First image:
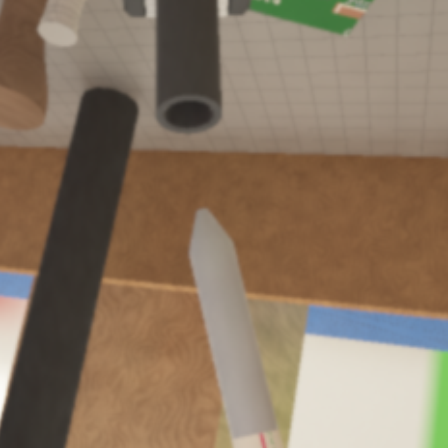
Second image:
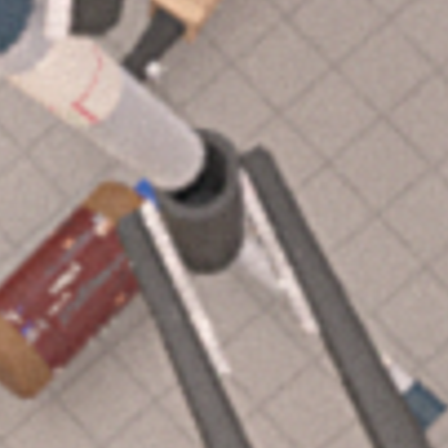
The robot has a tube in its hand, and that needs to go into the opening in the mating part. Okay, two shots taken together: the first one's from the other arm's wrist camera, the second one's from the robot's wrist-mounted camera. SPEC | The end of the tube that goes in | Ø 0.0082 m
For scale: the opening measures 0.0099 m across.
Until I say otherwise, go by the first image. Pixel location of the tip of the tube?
[202, 210]

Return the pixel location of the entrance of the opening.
[188, 115]

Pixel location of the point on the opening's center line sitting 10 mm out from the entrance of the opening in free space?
[189, 158]

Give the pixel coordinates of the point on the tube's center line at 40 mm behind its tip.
[253, 425]

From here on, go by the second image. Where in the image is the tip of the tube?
[188, 169]

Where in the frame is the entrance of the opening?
[196, 173]

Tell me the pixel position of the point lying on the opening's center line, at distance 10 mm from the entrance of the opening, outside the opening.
[193, 158]

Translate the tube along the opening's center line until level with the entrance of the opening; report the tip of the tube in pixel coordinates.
[194, 205]

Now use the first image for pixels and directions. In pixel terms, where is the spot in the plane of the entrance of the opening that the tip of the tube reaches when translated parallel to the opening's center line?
[199, 103]

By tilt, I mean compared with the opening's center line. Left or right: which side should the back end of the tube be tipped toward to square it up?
Left

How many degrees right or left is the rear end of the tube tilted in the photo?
11° right.

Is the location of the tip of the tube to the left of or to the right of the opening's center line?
right

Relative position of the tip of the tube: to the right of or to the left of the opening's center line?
right

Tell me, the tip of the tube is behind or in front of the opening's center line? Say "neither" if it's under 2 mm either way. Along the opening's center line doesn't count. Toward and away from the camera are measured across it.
in front

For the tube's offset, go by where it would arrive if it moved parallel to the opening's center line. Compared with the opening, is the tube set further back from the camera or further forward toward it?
Further forward

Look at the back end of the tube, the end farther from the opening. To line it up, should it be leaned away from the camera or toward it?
Toward it

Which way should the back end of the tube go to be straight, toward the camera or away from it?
Toward the camera, by 7°.
